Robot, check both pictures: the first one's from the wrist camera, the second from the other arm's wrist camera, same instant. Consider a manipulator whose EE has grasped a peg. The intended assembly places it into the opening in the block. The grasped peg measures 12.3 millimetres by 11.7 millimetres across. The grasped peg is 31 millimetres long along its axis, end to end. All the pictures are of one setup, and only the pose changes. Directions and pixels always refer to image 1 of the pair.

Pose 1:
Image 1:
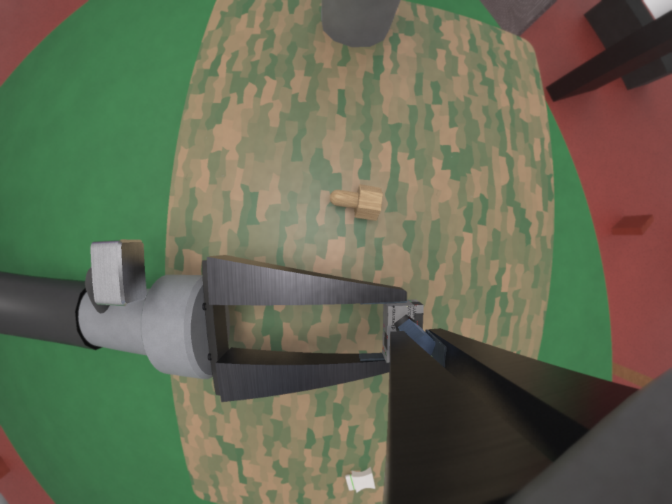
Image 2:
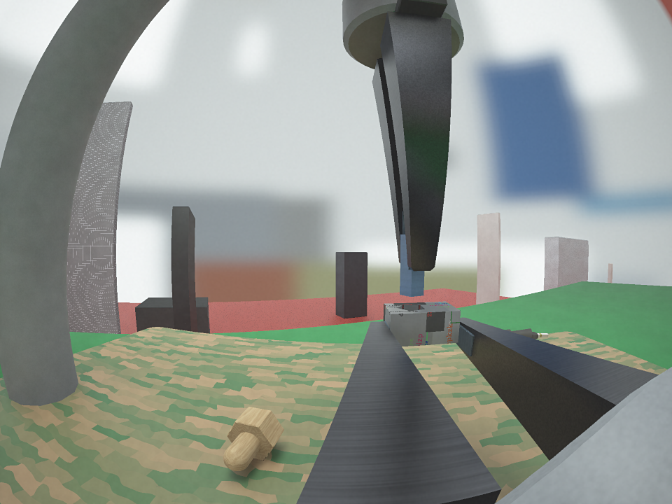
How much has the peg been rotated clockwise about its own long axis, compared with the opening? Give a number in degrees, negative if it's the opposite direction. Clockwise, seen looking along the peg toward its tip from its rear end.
0
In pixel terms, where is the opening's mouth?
(405, 326)
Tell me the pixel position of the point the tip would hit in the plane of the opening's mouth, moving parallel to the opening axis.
(405, 326)
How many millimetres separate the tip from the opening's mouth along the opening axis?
6.9 mm

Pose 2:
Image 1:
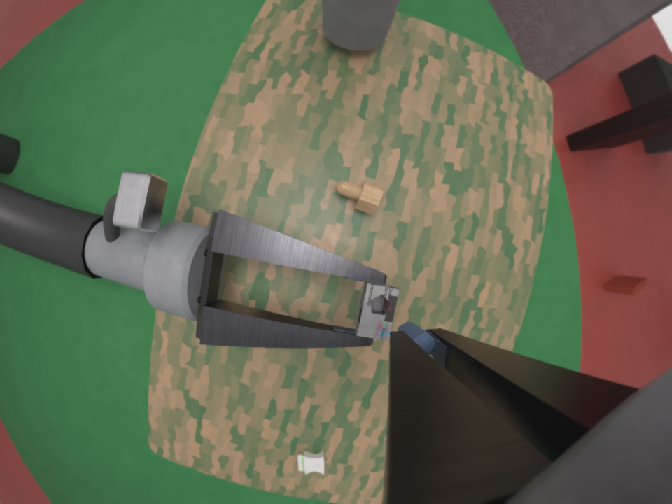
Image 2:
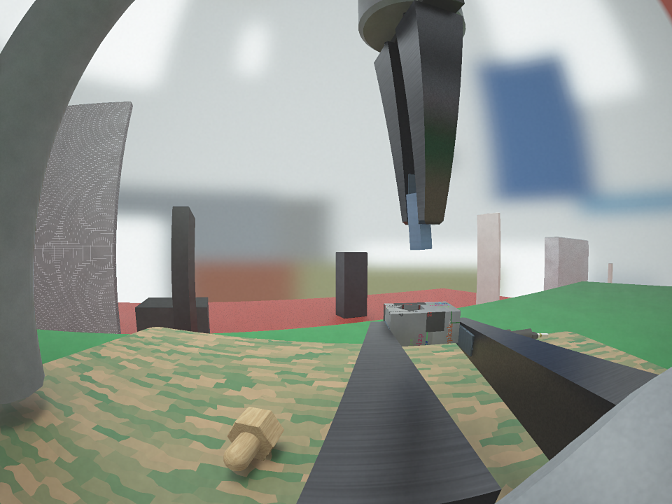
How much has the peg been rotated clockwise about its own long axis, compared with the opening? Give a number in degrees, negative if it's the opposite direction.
-4
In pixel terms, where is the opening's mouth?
(379, 305)
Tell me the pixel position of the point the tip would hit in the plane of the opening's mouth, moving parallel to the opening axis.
(396, 320)
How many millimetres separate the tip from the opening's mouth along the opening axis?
29.3 mm
